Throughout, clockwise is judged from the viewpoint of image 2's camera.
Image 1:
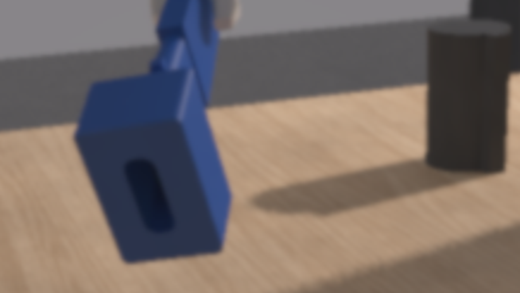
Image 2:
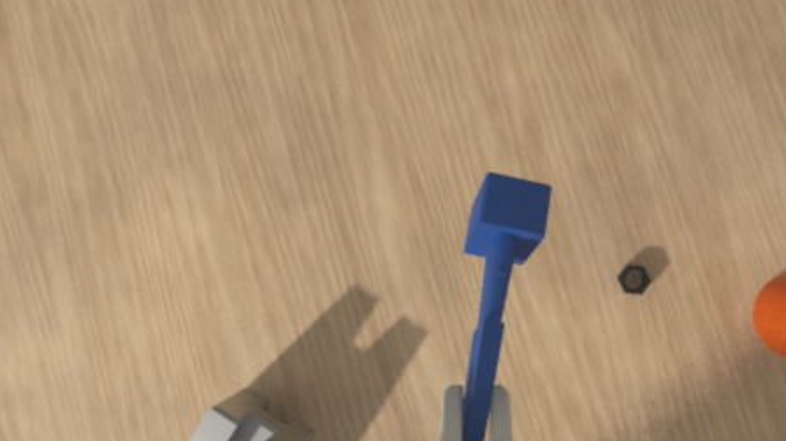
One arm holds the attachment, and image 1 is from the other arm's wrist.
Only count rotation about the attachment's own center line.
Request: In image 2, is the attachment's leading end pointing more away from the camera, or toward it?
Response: away
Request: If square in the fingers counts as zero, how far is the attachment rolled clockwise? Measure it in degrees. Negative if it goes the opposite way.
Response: +9
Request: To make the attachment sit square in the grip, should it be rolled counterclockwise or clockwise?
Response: counterclockwise
